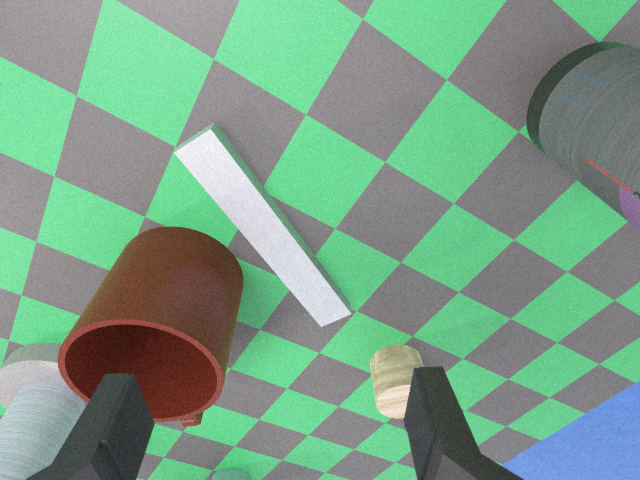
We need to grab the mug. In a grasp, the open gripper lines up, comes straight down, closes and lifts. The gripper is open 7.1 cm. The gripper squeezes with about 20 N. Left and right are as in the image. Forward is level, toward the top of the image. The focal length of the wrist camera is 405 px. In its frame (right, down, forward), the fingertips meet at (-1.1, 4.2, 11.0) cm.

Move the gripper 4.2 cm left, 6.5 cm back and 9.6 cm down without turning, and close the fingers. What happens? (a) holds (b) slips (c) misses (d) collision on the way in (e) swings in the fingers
a

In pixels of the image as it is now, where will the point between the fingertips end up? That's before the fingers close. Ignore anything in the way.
(219, 316)

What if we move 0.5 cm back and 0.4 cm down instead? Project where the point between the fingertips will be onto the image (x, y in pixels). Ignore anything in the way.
(279, 396)

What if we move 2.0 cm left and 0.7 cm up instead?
(195, 424)

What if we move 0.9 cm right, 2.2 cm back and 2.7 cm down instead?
(311, 365)
